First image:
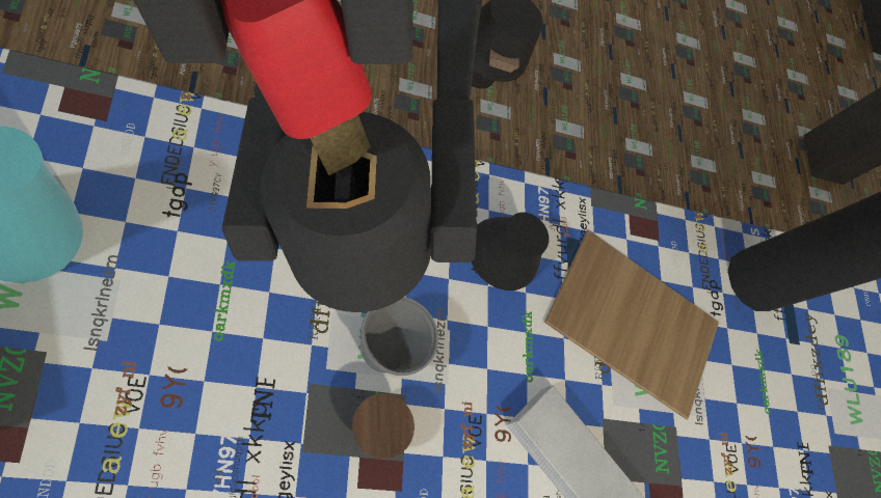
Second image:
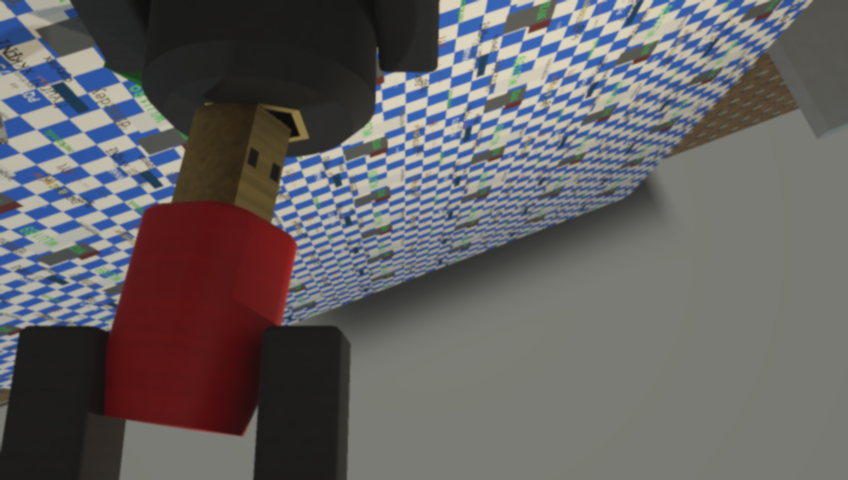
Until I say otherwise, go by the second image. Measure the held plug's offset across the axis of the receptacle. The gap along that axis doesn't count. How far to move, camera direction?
4.2 mm away from the camera.
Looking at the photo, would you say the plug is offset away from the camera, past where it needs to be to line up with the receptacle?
No
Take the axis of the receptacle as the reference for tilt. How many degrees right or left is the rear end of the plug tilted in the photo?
8° left.
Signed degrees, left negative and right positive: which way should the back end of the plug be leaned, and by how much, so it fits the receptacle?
+8°
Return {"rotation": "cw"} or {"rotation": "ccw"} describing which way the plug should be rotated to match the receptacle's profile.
{"rotation": "cw"}
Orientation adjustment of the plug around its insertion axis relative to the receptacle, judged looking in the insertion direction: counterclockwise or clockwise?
clockwise
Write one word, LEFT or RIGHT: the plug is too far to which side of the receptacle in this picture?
LEFT
